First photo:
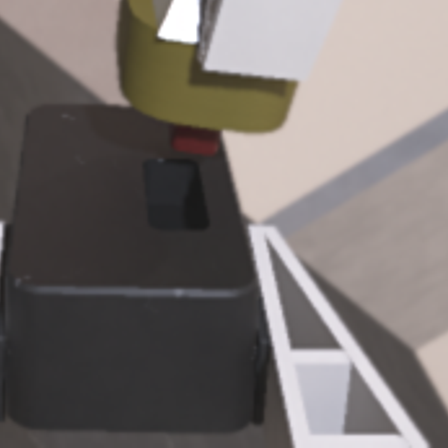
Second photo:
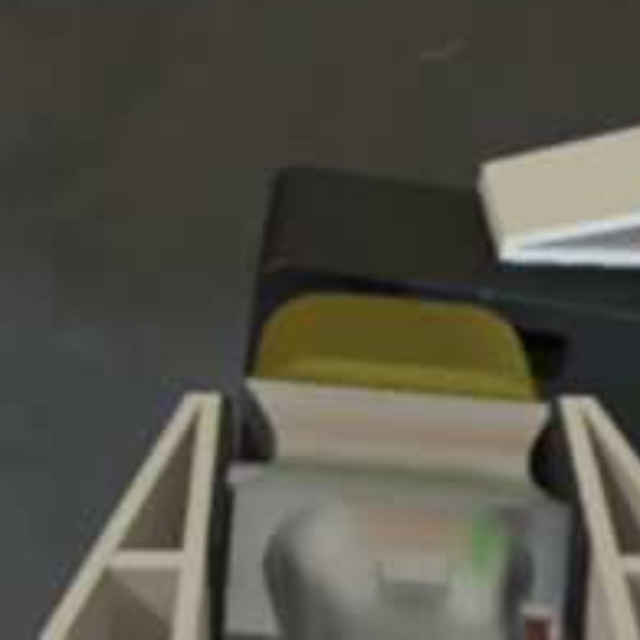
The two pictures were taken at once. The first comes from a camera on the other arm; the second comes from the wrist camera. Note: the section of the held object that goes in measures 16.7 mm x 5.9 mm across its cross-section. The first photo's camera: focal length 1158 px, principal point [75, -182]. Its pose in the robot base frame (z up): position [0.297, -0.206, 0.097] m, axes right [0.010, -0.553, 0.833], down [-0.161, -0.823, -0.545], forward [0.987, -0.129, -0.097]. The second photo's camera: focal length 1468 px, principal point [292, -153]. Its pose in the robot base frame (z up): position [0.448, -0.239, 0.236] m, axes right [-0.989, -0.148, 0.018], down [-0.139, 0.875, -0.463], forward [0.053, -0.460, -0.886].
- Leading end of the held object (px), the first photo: [187, 121]
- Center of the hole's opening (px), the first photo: [174, 192]
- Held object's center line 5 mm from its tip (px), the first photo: [194, 85]
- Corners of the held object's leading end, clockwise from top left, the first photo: [160, 89], [201, 95], [216, 156], [171, 149]
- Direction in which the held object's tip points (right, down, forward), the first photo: [-0.17, 0.96, 0.24]
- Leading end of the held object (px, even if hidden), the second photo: [384, 343]
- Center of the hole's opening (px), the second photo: [485, 346]
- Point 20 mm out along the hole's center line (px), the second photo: [487, 503]
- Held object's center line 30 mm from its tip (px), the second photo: [398, 567]
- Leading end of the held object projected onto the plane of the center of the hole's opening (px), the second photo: [386, 315]
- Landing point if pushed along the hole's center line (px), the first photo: [186, 150]
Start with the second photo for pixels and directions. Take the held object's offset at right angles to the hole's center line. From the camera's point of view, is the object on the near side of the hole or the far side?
The near side.
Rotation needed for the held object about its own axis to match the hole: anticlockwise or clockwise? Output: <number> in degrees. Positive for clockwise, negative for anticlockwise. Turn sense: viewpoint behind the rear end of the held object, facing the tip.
2
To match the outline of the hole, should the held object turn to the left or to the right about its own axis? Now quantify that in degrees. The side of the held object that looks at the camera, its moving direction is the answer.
Right, 2°
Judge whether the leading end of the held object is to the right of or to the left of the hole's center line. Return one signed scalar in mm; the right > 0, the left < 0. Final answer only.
-10.8
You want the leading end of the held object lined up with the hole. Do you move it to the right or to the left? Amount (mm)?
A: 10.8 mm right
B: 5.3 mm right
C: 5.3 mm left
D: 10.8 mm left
A
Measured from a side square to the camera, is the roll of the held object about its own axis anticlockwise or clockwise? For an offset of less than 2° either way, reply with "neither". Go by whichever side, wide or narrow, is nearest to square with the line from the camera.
Clockwise
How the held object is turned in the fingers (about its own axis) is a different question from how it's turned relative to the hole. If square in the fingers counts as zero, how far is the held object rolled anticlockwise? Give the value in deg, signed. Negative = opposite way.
-5
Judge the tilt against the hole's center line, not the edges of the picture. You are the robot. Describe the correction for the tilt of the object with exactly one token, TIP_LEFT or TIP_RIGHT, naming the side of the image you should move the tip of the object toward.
TIP_RIGHT
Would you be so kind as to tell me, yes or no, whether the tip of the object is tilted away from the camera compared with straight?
Yes
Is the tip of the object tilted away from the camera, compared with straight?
Yes
